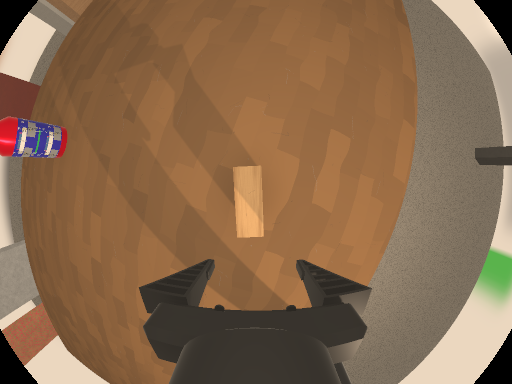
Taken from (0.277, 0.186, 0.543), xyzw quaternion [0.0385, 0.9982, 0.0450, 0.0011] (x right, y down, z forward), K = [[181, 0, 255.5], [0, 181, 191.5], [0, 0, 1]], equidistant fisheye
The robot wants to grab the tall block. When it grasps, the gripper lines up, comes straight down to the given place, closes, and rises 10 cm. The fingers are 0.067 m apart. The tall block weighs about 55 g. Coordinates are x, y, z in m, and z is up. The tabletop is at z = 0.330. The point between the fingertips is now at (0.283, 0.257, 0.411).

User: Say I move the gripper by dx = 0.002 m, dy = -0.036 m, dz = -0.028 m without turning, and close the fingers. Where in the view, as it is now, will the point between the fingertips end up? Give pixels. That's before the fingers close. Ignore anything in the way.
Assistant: (250, 215)

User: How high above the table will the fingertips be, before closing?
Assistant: 0.053 m

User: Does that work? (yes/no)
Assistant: yes

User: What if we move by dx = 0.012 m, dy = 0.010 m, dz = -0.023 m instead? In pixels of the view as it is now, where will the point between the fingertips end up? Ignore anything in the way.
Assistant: (243, 263)

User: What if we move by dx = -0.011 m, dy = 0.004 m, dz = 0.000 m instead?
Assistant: (269, 268)

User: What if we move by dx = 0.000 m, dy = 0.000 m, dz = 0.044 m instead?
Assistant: (255, 298)

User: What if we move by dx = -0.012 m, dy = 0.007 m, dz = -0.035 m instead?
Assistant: (268, 254)

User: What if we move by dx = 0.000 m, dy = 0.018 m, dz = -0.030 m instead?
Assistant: (256, 266)

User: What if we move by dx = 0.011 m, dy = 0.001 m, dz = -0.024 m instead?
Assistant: (243, 254)

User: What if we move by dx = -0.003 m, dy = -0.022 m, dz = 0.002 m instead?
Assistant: (256, 240)

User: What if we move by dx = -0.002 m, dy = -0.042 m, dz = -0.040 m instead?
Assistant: (254, 206)
